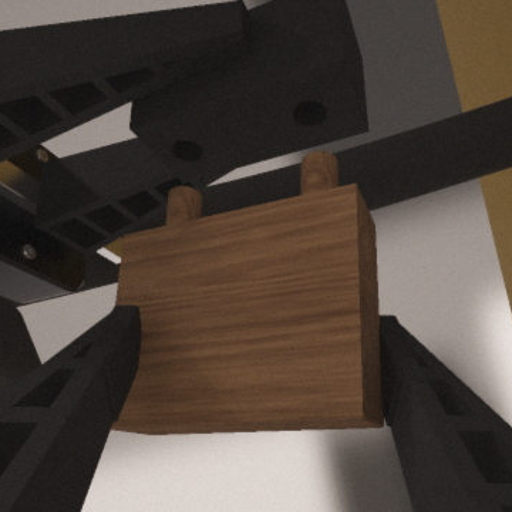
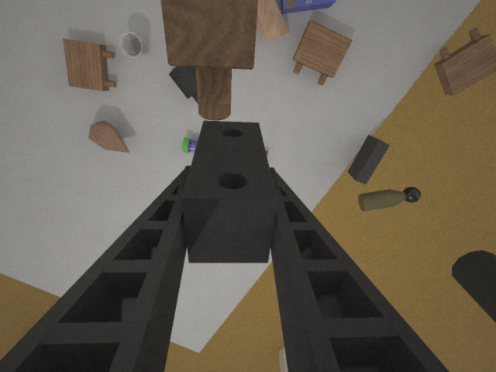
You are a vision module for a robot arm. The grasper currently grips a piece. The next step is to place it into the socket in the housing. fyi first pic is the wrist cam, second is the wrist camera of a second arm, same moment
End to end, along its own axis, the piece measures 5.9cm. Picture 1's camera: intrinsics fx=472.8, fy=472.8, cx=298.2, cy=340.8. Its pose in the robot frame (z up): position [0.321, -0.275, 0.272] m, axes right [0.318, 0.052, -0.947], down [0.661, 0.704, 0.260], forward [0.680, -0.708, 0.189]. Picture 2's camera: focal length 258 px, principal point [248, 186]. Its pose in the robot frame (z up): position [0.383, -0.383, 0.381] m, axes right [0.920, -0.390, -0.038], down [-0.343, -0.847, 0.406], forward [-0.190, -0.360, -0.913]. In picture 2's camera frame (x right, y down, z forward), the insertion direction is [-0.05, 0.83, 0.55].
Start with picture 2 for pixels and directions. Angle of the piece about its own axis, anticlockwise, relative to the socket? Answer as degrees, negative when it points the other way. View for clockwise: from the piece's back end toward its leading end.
+1
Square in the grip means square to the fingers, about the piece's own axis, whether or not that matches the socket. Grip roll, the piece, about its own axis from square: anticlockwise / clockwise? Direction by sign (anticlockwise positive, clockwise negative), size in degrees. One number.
+27
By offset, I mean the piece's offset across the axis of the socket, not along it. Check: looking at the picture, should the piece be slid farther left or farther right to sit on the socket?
Farther right
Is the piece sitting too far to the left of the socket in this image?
Yes
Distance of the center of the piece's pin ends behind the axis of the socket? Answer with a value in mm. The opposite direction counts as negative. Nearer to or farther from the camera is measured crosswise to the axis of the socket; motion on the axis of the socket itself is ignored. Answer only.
+3.7
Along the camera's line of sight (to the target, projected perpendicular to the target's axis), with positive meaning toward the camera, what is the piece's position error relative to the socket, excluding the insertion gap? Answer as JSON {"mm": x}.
{"mm": -3.7}
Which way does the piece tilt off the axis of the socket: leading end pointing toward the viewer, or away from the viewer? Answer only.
Away
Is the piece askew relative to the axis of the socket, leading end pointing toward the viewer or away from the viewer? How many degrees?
Away, 2°
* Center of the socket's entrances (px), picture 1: [245, 134]
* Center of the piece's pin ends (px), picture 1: [248, 178]
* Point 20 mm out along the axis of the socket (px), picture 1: [245, 200]
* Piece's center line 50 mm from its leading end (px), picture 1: [239, 383]
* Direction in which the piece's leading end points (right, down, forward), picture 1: [0.01, -0.96, 0.28]
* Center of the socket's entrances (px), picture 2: [232, 151]
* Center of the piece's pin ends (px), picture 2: [216, 94]
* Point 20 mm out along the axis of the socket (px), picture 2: [234, 92]
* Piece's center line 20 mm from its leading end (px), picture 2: [215, 19]
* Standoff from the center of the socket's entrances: 18.2 mm
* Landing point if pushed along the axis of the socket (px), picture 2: [217, 146]
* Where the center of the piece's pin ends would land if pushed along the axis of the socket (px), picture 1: [248, 116]
